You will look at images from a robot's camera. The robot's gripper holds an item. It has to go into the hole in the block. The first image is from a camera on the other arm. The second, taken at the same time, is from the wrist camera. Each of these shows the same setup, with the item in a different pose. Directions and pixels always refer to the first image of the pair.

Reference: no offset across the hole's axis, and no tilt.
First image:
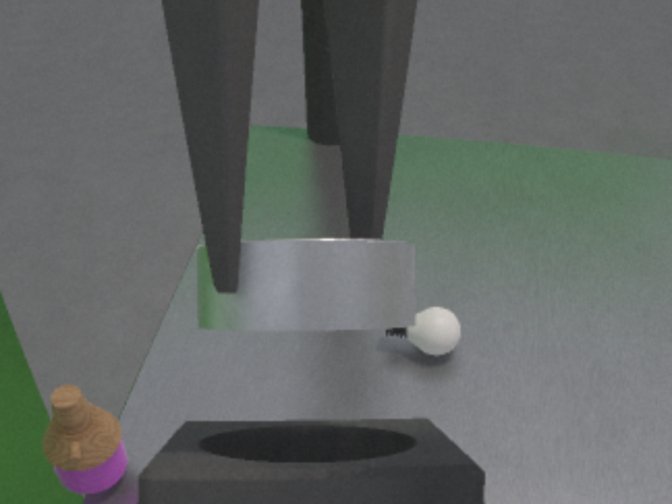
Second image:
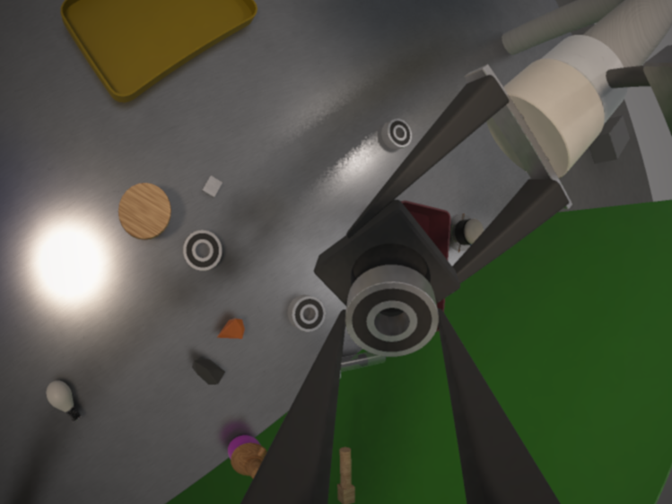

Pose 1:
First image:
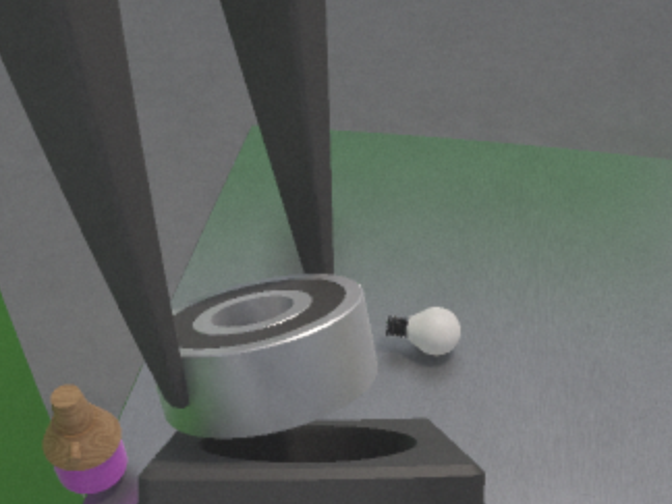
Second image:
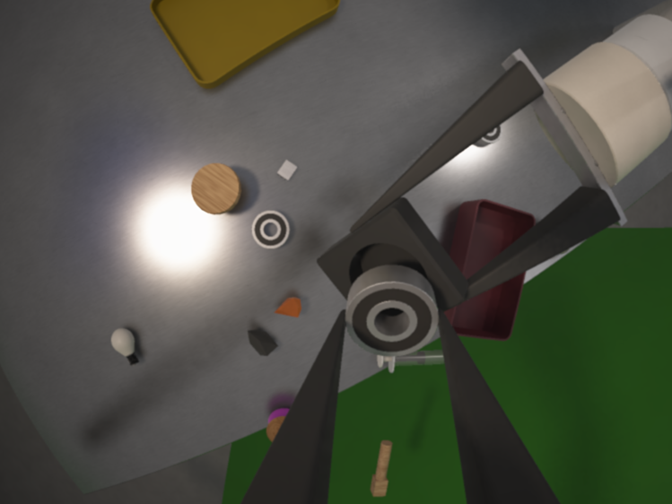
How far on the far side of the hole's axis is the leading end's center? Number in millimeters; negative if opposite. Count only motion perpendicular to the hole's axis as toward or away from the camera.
-1.6
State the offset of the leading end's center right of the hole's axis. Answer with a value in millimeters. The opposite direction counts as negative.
-7.5
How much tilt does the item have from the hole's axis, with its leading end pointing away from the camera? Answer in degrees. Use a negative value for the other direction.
17
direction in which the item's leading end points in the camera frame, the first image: [0.21, 0.93, 0.29]

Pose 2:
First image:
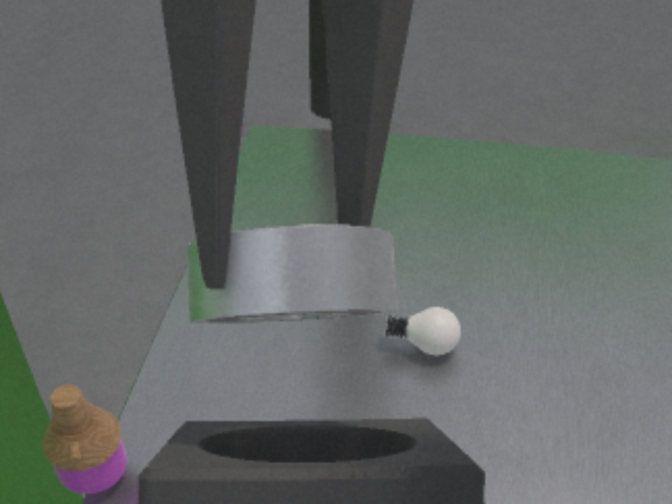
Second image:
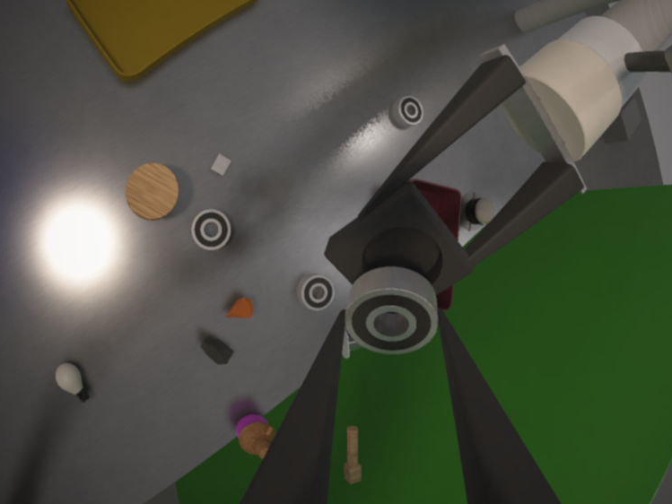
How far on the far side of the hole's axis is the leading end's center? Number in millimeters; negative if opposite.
8.5
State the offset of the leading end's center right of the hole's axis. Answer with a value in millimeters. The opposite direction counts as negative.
-2.6
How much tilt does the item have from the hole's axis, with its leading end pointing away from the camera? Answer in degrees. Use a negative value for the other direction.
-4
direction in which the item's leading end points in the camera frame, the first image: [0.05, 1.00, -0.06]
